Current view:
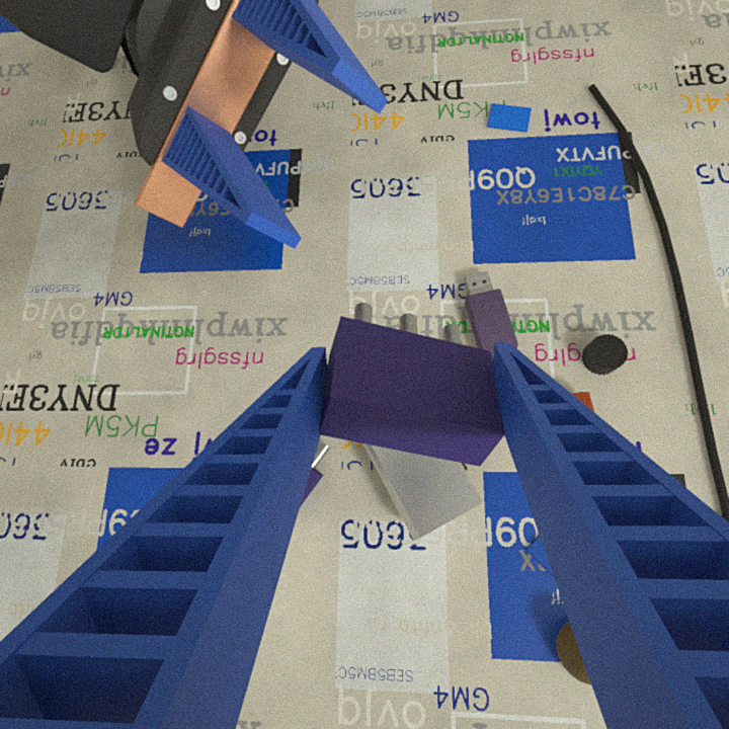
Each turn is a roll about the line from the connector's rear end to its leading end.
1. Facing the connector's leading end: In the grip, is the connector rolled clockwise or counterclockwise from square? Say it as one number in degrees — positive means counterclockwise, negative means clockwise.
19
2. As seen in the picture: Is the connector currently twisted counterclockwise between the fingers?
No
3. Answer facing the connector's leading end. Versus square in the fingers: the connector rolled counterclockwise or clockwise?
Counterclockwise
